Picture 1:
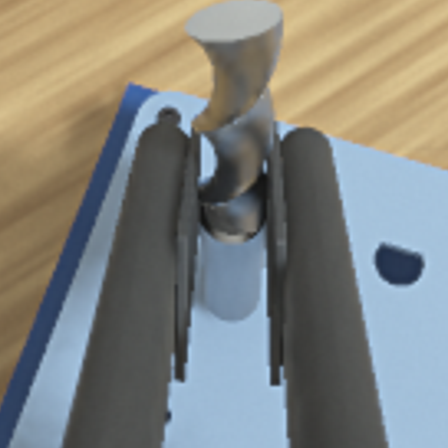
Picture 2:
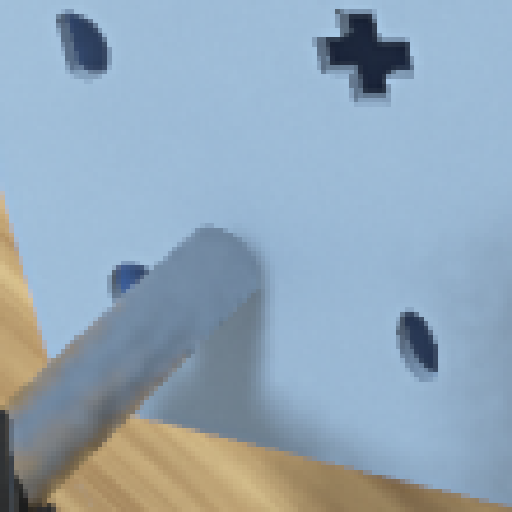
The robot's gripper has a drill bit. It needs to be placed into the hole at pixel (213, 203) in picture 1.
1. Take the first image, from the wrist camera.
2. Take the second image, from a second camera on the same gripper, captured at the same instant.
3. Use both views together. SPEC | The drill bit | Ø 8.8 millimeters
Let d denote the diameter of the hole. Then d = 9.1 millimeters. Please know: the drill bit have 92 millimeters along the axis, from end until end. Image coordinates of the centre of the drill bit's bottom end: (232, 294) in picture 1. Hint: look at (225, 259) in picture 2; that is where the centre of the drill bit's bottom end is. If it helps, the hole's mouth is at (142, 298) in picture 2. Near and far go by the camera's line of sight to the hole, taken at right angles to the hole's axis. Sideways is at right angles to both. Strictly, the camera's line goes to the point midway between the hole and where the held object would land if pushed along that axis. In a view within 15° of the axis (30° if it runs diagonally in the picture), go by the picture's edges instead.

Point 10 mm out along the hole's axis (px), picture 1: (212, 181)
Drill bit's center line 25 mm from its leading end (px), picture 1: (232, 245)
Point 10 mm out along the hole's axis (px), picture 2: (90, 345)
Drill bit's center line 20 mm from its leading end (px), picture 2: (118, 362)
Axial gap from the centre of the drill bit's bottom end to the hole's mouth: 0.7 mm
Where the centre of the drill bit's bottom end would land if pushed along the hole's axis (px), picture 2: (229, 256)
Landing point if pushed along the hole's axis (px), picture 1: (232, 295)

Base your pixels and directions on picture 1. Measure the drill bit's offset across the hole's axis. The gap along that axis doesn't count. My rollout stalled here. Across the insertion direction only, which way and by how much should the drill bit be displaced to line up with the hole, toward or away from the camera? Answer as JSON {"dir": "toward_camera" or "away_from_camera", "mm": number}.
{"dir": "away_from_camera", "mm": 14.7}

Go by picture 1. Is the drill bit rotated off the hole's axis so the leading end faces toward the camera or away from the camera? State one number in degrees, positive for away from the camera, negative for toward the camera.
1
